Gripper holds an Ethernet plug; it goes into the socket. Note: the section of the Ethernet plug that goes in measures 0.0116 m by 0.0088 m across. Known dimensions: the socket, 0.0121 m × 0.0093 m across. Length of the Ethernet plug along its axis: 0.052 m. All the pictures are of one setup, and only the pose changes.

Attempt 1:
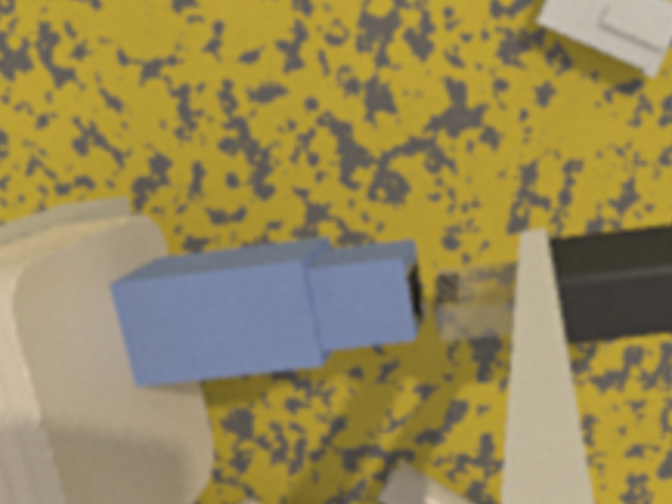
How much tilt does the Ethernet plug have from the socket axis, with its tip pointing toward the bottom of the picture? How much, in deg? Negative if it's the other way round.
0
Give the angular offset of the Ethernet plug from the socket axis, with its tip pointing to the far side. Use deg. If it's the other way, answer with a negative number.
-1
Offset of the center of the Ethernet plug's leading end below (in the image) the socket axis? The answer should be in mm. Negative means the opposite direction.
+3
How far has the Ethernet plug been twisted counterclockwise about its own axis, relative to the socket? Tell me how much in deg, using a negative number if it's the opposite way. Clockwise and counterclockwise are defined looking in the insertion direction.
+22
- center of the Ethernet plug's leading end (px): (438, 305)
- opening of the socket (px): (415, 287)
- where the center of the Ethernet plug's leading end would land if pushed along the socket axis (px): (413, 308)

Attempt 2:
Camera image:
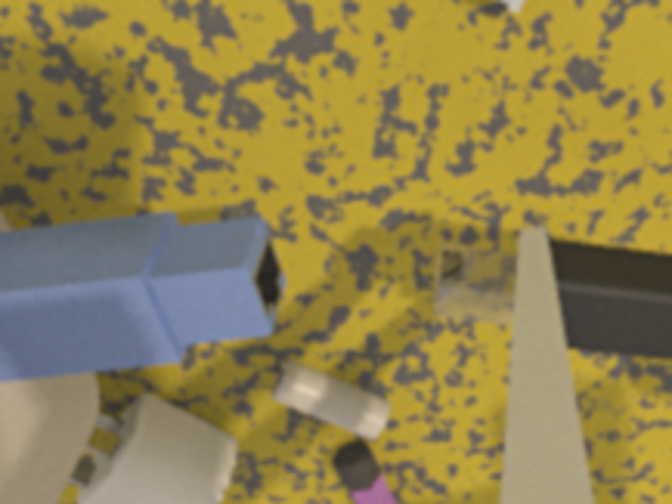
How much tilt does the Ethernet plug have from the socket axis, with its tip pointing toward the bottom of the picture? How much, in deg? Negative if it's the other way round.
-13
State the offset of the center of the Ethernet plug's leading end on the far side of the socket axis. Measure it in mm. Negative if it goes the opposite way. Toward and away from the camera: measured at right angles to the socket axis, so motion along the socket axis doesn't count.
-2
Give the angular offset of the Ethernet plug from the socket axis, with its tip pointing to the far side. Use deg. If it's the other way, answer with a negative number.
-10
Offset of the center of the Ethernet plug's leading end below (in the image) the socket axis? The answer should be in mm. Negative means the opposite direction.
+4
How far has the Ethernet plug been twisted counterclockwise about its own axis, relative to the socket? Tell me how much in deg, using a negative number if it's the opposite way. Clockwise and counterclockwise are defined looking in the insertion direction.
0
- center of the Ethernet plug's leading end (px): (436, 279)
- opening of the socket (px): (267, 274)
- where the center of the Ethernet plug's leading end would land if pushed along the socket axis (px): (266, 299)

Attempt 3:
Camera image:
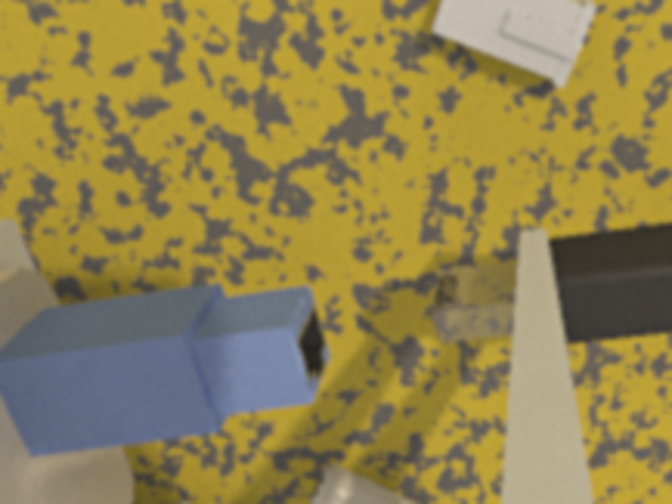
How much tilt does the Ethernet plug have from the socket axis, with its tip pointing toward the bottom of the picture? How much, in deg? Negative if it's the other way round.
-1
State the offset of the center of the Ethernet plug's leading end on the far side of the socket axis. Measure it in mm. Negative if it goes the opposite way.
+6
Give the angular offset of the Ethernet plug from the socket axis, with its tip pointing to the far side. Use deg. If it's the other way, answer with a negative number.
+3
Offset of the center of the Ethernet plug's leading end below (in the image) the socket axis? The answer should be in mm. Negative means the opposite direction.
-3
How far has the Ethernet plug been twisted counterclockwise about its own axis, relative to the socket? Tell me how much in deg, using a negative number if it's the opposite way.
+12
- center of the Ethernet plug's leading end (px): (438, 305)
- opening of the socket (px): (312, 342)
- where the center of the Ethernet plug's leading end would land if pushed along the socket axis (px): (320, 322)

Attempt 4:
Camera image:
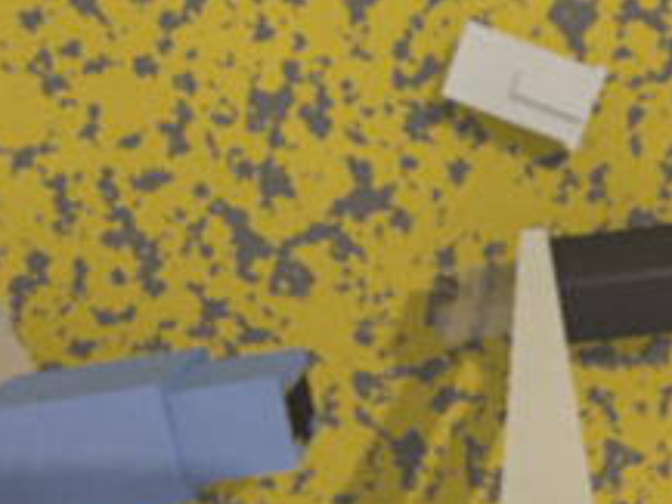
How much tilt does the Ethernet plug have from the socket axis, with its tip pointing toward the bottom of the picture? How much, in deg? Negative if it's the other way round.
-2
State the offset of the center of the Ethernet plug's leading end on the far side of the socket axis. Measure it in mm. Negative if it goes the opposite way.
+18
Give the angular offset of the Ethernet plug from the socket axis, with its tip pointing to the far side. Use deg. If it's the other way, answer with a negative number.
0
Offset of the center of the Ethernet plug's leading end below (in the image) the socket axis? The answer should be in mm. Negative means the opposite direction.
-13
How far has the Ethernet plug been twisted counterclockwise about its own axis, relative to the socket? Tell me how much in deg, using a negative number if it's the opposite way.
+28
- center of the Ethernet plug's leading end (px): (438, 305)
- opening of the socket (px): (300, 405)
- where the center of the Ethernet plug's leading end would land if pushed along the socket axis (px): (322, 323)

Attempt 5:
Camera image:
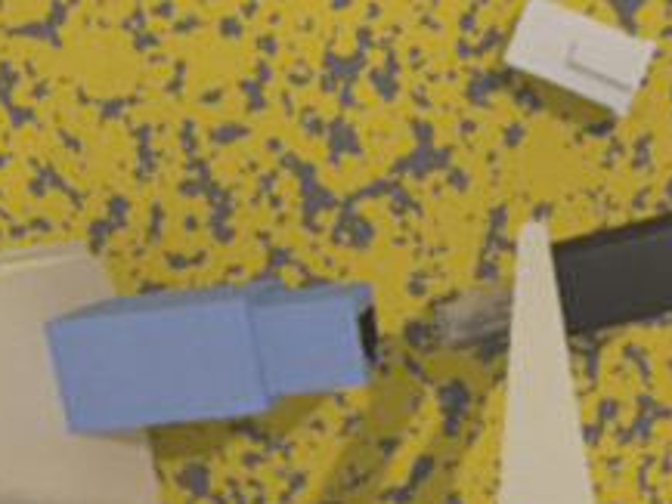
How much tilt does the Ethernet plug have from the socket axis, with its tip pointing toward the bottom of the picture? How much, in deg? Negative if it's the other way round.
+8
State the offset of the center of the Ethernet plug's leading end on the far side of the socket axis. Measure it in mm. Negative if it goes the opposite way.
+5
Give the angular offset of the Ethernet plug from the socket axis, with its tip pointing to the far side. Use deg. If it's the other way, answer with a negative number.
+1
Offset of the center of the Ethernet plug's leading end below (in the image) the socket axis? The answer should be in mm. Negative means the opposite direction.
0
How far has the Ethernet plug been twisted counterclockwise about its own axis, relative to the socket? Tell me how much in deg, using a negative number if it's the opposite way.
+2
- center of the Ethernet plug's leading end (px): (442, 319)
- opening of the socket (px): (368, 330)
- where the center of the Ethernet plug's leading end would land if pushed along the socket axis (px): (375, 327)
